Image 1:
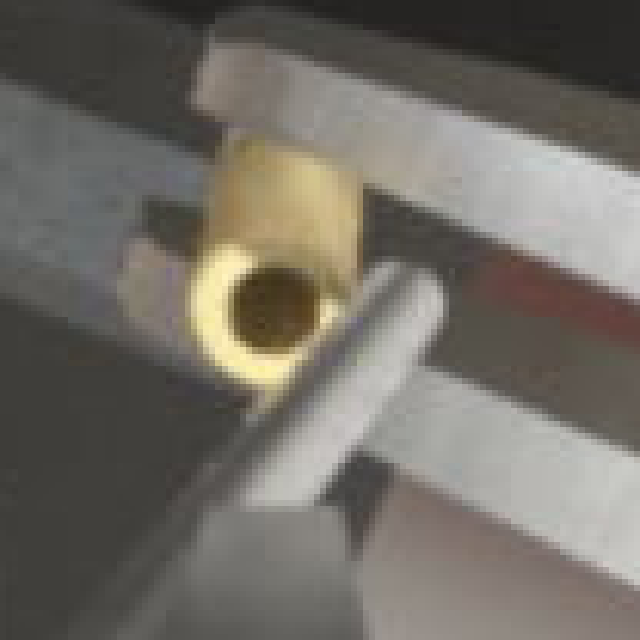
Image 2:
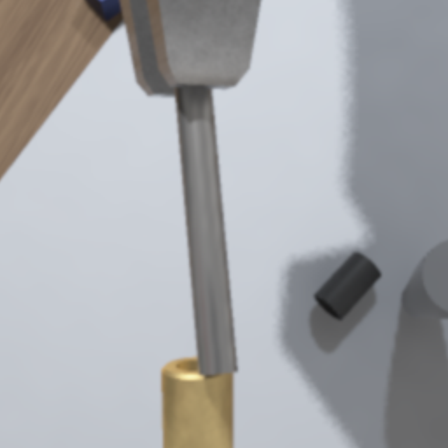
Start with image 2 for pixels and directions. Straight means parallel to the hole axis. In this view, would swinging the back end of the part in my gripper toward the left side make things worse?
Yes
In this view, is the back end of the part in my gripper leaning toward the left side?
Yes
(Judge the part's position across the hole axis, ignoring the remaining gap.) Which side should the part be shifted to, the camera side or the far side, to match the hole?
The far side, 5.9 mm.
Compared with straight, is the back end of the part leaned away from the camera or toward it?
Away from the camera
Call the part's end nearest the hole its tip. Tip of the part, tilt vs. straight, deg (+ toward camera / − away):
15.5°
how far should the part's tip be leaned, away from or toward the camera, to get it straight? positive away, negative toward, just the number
+15.5°
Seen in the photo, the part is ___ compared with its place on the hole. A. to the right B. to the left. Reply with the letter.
A
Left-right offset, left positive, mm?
-2.3 mm
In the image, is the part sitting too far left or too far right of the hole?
Right
